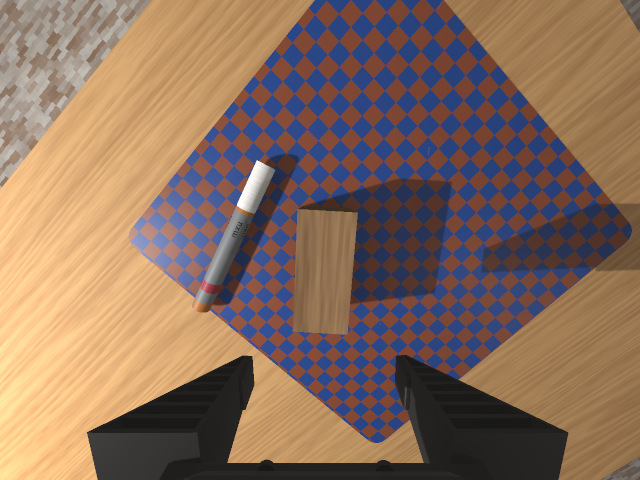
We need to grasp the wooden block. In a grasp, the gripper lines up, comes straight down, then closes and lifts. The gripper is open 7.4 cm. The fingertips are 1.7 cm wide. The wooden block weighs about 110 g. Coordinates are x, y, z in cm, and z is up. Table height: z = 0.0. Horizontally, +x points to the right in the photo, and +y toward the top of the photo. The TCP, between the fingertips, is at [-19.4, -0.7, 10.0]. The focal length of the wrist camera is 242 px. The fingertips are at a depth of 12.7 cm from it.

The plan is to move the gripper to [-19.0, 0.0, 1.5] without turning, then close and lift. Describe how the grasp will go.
It's held firmly, and lifts cleanly.

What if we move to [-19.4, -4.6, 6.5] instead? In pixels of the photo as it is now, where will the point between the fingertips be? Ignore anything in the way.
[323, 383]

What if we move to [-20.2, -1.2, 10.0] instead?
[307, 378]

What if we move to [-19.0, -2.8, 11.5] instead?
[332, 429]

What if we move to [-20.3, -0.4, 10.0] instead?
[306, 365]

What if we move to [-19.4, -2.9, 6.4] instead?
[323, 360]

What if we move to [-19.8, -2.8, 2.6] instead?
[319, 329]

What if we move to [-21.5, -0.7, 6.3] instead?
[292, 330]
